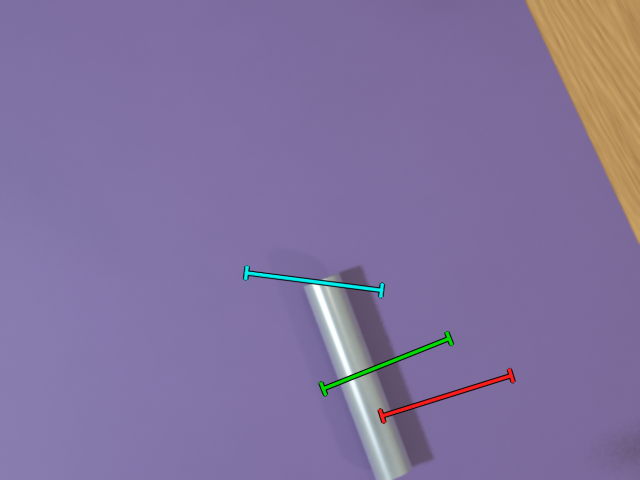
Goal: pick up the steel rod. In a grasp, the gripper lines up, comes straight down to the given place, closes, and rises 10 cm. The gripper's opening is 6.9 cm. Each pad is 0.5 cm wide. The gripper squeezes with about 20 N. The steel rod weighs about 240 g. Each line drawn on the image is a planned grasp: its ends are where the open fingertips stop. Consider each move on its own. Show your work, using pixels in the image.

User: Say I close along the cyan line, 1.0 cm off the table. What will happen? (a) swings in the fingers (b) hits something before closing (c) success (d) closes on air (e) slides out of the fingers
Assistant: Open fingertips: (246, 272) and (381, 290)
Way in: clear.
The fingers overlap it by 0.9 cm from their tips.
They meet a corner or a slope.
That's too steep for friction to hold.
Answer: e

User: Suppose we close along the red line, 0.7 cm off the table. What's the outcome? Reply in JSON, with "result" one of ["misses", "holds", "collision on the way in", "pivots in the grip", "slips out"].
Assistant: Open fingertips: (381, 416) and (511, 375)
Way in: a finger hits the steel rod at (373, 419).
Answer: {"result": "collision on the way in"}
